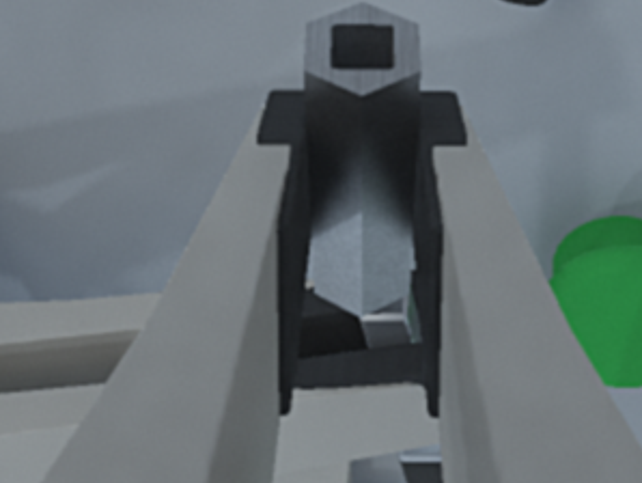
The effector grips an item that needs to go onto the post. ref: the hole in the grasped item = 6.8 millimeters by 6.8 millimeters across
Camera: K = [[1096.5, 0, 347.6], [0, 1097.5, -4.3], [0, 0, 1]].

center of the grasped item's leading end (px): (362, 271)
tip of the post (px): (384, 296)
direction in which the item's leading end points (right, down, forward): [0.01, 0.74, 0.67]
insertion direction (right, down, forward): [0.18, 0.74, 0.65]
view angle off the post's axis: 34°
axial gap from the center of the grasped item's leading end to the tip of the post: 0.61 cm
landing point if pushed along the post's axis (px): (369, 297)

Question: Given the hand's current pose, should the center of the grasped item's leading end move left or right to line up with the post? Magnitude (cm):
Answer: 0.18 cm right

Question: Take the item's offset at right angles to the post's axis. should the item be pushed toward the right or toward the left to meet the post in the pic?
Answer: toward the right

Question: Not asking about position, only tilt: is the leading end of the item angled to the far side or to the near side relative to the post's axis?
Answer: far side

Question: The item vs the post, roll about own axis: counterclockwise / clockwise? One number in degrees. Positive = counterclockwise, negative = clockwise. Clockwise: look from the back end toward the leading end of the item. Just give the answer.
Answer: 4

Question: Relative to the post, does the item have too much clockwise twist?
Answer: No.

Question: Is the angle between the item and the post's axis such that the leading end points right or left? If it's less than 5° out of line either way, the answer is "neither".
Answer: left

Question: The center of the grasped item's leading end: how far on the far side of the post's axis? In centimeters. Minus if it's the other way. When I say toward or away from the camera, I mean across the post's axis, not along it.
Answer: 0.05
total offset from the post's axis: 0.19 cm
